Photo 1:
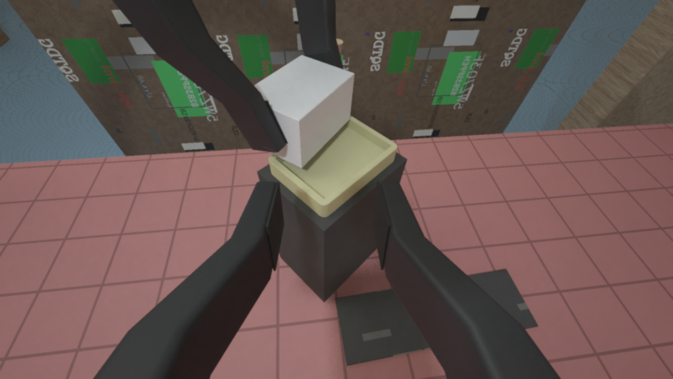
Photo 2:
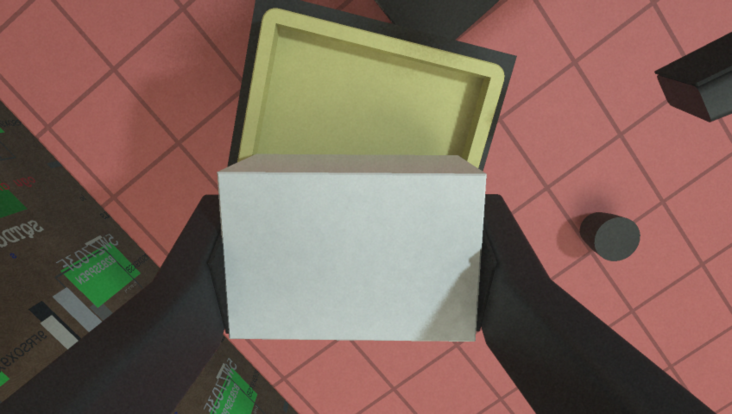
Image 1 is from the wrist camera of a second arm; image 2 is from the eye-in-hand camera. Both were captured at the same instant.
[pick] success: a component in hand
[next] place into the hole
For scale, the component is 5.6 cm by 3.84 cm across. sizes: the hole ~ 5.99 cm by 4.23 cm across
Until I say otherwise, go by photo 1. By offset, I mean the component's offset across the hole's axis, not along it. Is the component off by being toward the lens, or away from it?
Away from the lens, 17.3 mm.

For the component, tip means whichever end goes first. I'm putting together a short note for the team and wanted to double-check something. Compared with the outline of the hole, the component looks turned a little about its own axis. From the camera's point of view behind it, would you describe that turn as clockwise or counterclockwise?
Counterclockwise

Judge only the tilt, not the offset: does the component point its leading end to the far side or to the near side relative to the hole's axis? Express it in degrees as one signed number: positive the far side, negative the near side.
-2.0

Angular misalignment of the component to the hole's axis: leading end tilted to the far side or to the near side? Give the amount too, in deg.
Near side, 2.0°

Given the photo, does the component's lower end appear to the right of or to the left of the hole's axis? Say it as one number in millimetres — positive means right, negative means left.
-20.1

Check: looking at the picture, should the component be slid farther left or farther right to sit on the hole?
Farther right
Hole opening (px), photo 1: (334, 151)
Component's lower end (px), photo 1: (302, 130)
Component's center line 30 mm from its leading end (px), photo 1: (300, 88)
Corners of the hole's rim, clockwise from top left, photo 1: (274, 158), (343, 115), (391, 145), (324, 199)
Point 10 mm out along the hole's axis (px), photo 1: (335, 139)
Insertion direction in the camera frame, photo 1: [-0.03, 0.62, 0.79]
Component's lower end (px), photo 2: (356, 221)
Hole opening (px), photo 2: (367, 128)
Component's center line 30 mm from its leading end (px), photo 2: (352, 255)
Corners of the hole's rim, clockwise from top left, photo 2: (275, 23), (491, 77), (449, 222), (248, 177)
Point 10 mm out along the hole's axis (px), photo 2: (368, 130)
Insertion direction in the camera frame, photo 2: [-0.03, -0.23, 0.97]
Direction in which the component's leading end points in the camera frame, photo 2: [0.01, -0.23, 0.97]
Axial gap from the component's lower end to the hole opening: 2.2 mm
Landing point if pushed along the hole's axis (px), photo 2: (356, 219)
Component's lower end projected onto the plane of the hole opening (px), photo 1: (302, 133)
